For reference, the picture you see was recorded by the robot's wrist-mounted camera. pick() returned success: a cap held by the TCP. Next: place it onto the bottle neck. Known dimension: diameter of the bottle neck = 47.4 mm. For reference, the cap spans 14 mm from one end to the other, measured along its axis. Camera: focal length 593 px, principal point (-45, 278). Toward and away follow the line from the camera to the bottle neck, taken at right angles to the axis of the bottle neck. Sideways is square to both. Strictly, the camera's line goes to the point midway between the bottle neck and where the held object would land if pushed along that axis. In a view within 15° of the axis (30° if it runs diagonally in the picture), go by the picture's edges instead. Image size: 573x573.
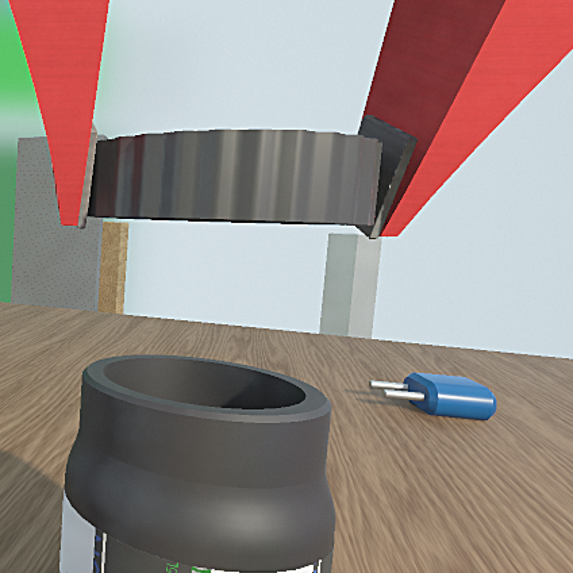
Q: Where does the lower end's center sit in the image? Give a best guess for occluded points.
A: (213, 220)
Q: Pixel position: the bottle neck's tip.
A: (198, 379)
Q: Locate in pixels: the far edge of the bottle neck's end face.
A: (200, 357)
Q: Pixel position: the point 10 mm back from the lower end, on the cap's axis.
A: (217, 170)
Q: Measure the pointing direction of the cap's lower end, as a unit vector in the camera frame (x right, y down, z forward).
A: [-0.04, 0.99, 0.10]
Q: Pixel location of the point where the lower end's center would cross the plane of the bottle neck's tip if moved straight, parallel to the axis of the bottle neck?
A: (201, 379)
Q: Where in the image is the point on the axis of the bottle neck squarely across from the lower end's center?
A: (210, 220)
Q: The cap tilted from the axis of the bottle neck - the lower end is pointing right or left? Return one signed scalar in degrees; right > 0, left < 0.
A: 0
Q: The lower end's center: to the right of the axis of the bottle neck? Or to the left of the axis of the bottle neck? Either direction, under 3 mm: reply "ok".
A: ok
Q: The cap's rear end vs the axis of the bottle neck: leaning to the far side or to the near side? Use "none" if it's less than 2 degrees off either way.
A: none
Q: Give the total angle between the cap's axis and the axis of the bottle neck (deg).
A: 0 degrees
